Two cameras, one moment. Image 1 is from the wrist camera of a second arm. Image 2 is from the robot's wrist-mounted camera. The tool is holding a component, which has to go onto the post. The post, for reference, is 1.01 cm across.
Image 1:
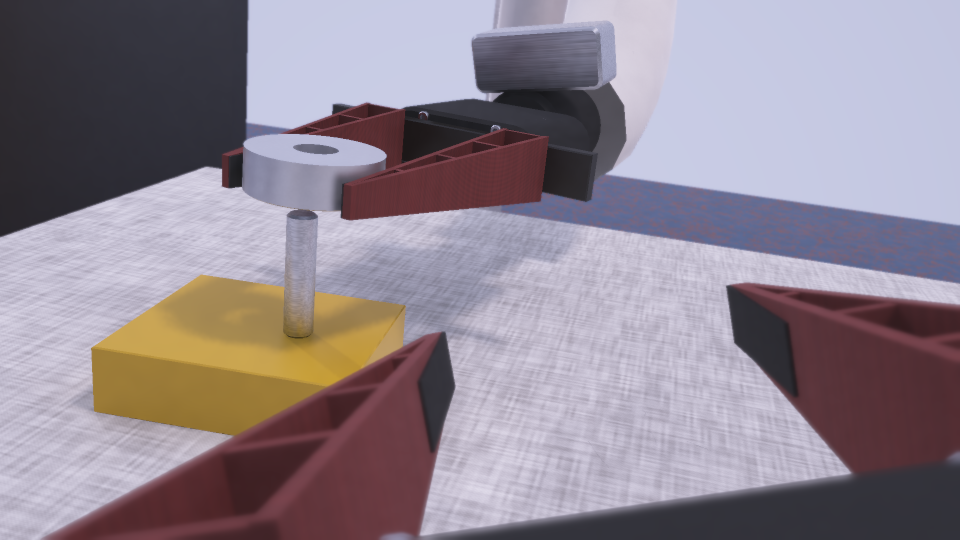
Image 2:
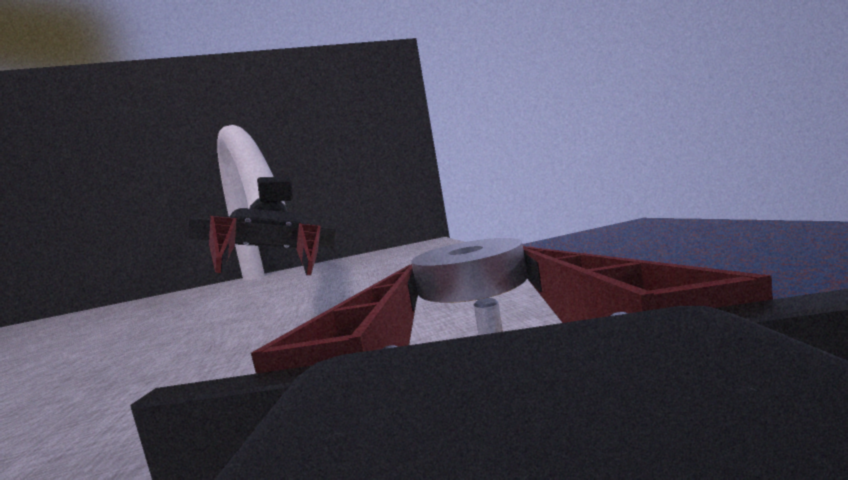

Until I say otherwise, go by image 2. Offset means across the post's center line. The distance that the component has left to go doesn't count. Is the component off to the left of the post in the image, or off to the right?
It's off to the left.
